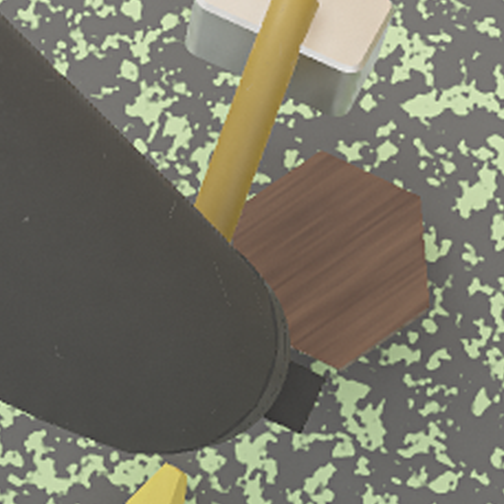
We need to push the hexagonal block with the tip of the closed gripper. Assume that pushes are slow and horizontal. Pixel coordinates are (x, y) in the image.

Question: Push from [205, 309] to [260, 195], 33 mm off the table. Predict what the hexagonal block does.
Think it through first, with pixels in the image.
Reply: In the image, it goes mostly up.
The center of mass is at [331, 263].
The push's line passes left of the center of mass.
Pushing up, left of the center of mass, turns it clockwise.
Answer: It slides, and turns clockwise by about 25° (seen from above).
